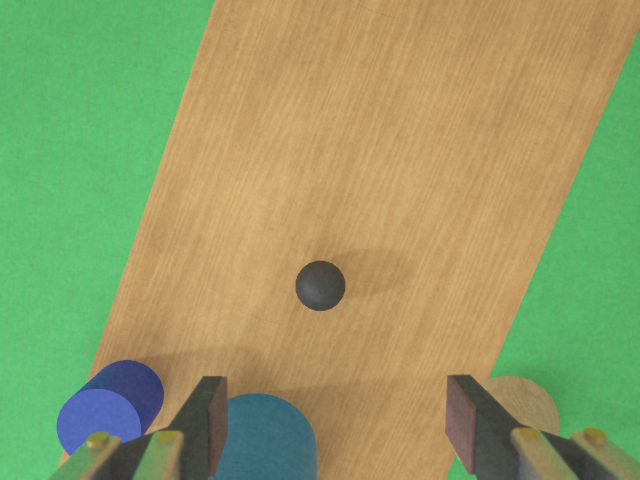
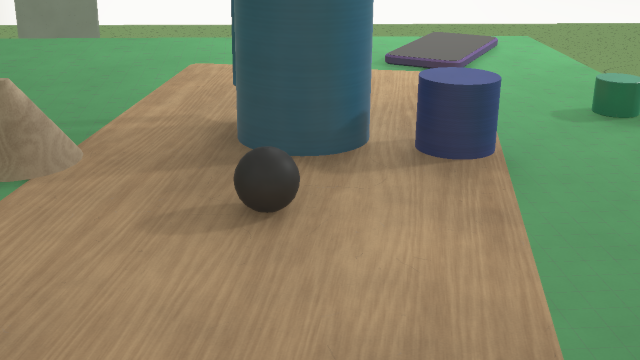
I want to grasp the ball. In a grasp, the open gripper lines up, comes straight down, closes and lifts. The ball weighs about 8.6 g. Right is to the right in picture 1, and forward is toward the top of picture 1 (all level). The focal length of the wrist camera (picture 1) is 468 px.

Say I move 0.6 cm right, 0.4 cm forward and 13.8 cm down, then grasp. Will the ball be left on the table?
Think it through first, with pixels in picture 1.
Open fingertips: [275, 292] and [388, 292]
Their height above the table: 1.2 cm
Way in: clear.
The fingers overlap it by 1.8 cm from their tips.
Width at the pads: 2.9 cm
Once gripped, the pads press on it head-on.
Weight: about 8.6 g
Center of mass: [320, 285], 0.5 cm horizontally from the middle of where it's gripped
The pads can hold that.
Answer: No

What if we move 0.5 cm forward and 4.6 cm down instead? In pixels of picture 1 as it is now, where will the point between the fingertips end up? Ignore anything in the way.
[330, 342]

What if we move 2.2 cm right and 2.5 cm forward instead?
[409, 326]

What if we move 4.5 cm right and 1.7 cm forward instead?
[481, 351]

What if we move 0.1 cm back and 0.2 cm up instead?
[338, 411]

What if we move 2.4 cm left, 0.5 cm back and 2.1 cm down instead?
[266, 392]

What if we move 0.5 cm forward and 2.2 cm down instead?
[333, 362]

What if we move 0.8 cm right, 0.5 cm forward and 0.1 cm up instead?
[362, 389]

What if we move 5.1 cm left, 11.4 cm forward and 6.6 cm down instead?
[209, 77]
